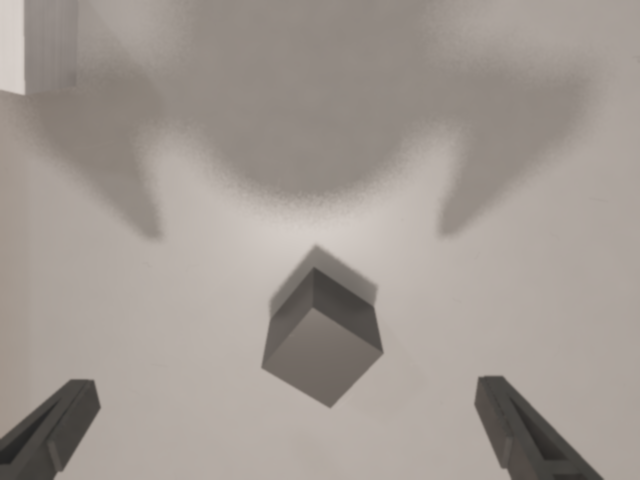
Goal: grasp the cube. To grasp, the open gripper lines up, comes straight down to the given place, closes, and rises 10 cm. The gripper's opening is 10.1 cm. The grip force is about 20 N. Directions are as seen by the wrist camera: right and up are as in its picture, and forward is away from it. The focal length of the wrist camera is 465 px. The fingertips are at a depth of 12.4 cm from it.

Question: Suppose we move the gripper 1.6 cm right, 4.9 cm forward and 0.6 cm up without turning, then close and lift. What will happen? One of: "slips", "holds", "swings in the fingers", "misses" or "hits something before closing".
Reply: holds

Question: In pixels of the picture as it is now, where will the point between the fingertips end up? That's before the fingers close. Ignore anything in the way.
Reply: (338, 334)
